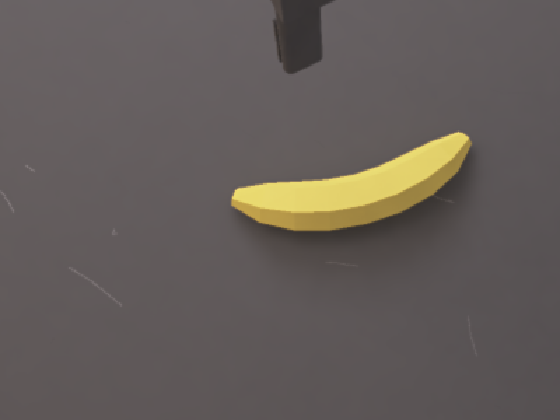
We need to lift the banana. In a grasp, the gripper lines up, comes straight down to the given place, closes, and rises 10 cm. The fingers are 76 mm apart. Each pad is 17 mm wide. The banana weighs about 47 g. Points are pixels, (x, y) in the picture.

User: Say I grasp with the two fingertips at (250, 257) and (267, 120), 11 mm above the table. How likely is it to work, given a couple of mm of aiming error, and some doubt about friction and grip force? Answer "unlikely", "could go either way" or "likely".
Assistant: could go either way
